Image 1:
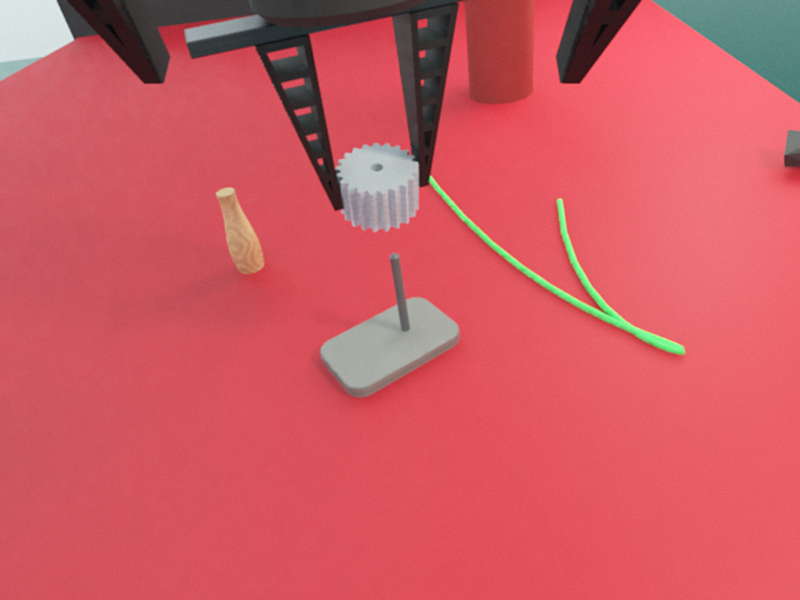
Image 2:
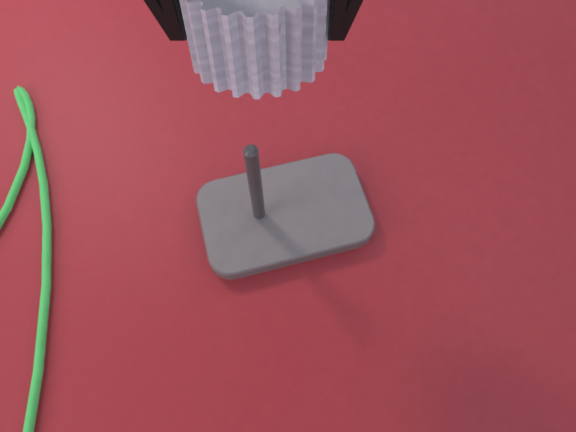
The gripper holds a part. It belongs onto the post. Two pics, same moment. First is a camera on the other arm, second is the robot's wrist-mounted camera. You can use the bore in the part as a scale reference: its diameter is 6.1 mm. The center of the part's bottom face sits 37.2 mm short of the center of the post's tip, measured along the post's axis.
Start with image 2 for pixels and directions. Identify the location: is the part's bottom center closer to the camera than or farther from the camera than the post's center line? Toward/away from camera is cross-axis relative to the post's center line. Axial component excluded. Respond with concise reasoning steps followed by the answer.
Image 2: bottom at (259, 56), post at (250, 148)
Image 1: bottom at (380, 205), post at (394, 254)
Let g be the gap along the axis, d the offset away from image 2's camera, and s the offset to the right in image 2
s ≈ 6.2 mm
In image 2 it looks 26.5 mm out along the axis: 0.55 g + 0.84 d - 0.03 s = 26.5
In image 1 it looks 25.8 mm out along the axis: 0.83 g - 0.52 d - 0.19 s = 25.8
Solving: g = 37.2 mm, d = 7.4 mm
Answer: Farther

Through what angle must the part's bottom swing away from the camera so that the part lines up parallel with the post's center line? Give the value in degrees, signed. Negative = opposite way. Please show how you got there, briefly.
If it were straight, the part would be seen about 44° from end-on
It's seen about 57° from end-on
Its back end leans 57 - 44 = 13° farther from the camera, so its bottom points closer to the camera
Answer: 13

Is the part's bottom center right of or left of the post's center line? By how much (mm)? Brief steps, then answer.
Bottom at (259, 56), post at (250, 148)
Gap along the axis ≈ 37.2 mm
Pushed straight on, it lands at (265, 130)
Its miss has a component of 16.8 px right
Scale that way ≈ 2.73 px/mm
Offset = 16.8 / 2.73 = 6.2 mm
Answer: Right, 6.2 mm
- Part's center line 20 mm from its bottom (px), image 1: (377, 173)
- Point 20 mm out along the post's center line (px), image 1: (389, 223)
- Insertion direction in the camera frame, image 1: [0.12, 0.77, 0.62]
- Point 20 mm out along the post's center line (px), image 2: (245, 114)
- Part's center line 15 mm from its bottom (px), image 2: (256, 7)
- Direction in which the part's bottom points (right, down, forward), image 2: [0.02, 0.60, 0.80]
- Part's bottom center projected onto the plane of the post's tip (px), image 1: (389, 264)

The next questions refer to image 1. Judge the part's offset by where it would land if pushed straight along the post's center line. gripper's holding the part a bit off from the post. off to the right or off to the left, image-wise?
to the left

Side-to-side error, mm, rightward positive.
-3.3 mm
